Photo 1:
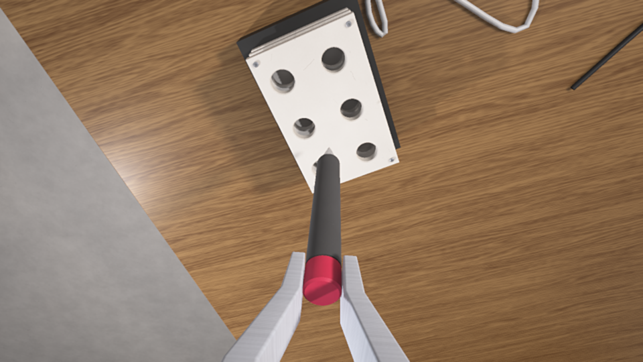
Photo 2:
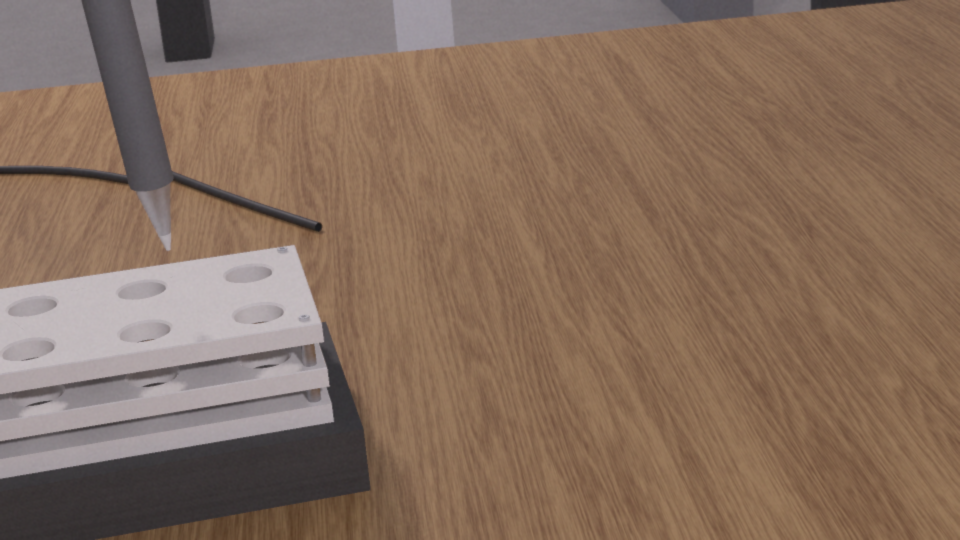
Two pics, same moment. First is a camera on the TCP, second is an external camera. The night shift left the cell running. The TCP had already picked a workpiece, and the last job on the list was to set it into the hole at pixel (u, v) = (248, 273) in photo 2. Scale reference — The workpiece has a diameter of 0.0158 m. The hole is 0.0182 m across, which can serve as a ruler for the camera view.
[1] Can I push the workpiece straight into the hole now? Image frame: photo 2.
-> No. Tilt the workpiece's tail end 4° right and 4° away from the camera, pivoting on its leading end. Move the workpiece 28.0 mm right and 26.4 mm away from the camera. Then guide it straight in.

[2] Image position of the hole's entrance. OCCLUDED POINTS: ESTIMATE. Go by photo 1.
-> [366, 152]

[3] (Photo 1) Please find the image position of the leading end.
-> [329, 148]

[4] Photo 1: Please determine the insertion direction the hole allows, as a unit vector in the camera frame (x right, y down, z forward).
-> [-0.06, -0.53, 0.85]

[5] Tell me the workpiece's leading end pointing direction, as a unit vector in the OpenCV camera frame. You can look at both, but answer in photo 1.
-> [0.04, -0.49, 0.87]

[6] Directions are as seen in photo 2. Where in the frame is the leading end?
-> [168, 249]

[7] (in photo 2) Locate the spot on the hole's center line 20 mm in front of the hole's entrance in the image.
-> [241, 224]

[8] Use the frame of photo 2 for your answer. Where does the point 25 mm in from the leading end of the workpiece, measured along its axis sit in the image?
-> [152, 187]

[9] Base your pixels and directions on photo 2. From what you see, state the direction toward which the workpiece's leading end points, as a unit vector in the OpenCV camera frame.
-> [0.13, 0.88, 0.45]

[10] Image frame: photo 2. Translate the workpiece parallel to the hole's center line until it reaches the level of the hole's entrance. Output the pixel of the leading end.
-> [178, 309]

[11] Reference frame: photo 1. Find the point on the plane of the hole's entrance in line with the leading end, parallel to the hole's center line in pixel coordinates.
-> [327, 135]

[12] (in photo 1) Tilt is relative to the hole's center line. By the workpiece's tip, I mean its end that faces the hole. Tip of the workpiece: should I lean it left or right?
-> Left.
